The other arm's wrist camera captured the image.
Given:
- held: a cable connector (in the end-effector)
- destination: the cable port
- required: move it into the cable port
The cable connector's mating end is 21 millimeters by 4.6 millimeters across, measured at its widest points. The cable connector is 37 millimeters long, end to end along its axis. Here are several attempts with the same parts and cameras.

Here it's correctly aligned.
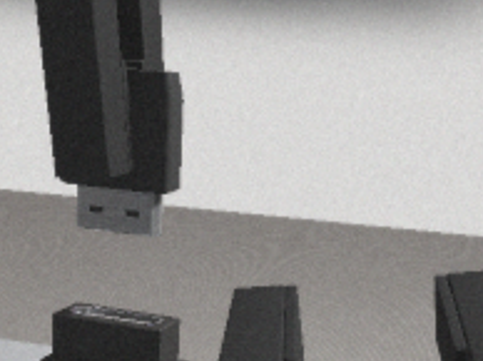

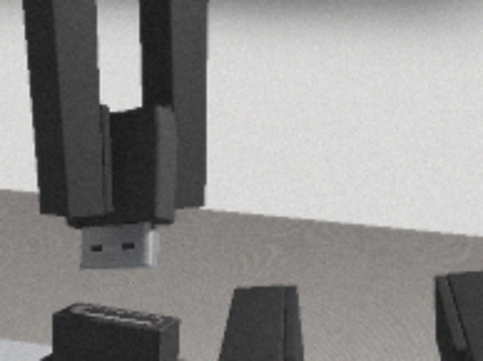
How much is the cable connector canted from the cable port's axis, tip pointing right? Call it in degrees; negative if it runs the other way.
-1
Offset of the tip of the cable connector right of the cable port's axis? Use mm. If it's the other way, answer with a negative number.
0
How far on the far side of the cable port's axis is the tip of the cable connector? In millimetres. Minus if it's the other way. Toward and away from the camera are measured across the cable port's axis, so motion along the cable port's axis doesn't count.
0
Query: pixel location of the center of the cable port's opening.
[116, 315]
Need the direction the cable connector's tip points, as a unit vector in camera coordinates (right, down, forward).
[-0.02, 0.99, -0.12]
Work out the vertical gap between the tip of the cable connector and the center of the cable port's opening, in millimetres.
11

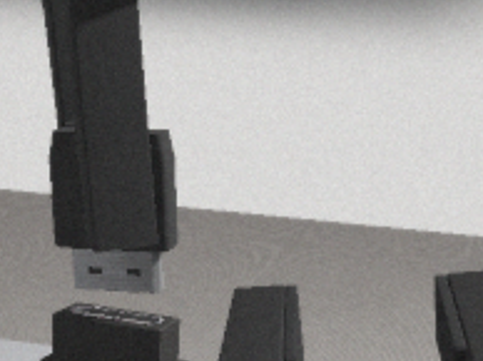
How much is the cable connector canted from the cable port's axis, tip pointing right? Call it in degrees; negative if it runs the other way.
4
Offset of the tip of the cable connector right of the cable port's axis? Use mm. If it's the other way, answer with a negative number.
0
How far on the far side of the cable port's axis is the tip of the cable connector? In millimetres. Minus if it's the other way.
-2
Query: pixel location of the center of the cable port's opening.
[116, 315]
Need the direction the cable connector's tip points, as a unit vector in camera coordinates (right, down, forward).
[0.00, 0.96, 0.29]
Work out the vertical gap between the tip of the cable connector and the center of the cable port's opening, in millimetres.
7

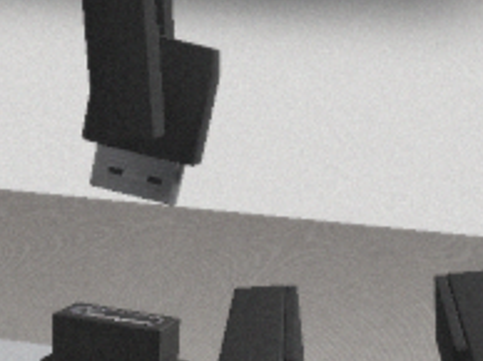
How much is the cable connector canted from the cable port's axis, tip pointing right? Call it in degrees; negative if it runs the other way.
-9
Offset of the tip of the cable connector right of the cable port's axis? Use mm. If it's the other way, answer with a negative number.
3
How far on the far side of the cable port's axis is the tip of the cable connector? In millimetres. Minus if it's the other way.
4
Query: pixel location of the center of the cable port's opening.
[116, 315]
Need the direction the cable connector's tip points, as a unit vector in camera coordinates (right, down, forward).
[-0.23, 0.94, 0.24]
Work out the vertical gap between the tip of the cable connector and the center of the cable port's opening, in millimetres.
28

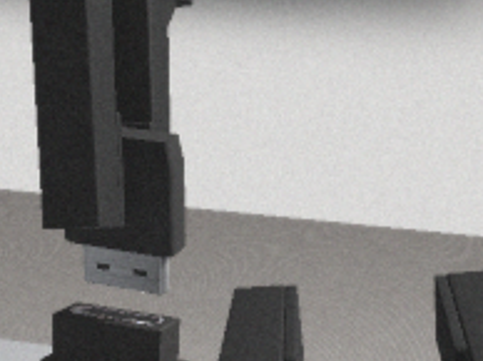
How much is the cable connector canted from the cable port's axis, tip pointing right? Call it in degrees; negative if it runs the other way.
3
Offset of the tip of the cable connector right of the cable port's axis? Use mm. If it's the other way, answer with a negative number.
2
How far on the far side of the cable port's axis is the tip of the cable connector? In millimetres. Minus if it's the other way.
-1
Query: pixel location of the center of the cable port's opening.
[116, 315]
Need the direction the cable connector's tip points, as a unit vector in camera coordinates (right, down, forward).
[-0.03, 0.91, 0.40]
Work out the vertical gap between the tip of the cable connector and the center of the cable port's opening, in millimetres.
8

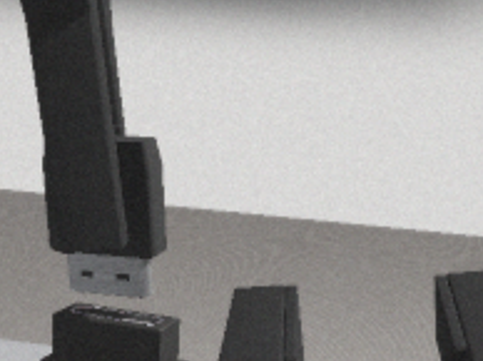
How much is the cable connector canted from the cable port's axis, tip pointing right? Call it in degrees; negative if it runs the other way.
5
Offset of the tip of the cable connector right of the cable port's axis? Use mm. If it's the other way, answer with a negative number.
-1
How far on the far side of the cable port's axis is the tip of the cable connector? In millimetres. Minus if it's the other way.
2
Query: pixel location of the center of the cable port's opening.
[116, 315]
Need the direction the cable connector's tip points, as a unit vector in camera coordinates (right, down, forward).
[0.02, 0.95, 0.30]
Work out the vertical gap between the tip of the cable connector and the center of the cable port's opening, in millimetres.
5

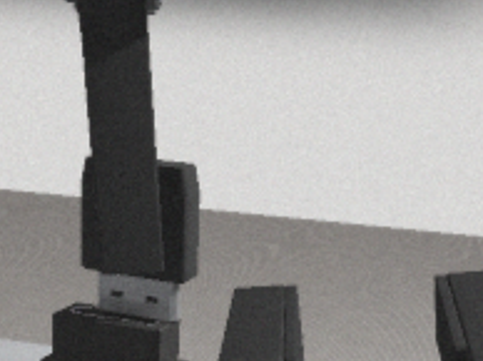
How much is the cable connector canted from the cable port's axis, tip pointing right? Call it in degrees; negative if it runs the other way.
1
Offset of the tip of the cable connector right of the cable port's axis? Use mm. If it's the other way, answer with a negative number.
5
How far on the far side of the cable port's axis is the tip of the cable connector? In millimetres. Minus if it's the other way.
1
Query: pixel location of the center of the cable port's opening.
[116, 315]
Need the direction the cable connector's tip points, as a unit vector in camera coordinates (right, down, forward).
[-0.05, 0.96, 0.27]
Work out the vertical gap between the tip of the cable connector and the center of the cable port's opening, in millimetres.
0

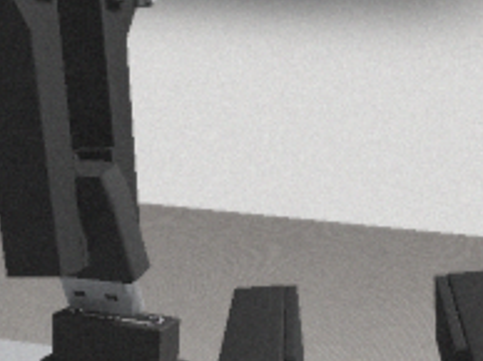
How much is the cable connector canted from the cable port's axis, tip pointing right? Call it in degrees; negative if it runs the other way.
16
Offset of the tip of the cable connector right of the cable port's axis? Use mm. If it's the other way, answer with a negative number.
-2
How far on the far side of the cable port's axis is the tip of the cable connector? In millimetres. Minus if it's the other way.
1
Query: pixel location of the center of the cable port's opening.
[116, 315]
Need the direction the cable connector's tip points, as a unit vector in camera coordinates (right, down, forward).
[0.18, 0.85, 0.50]
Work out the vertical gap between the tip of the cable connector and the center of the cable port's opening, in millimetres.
2
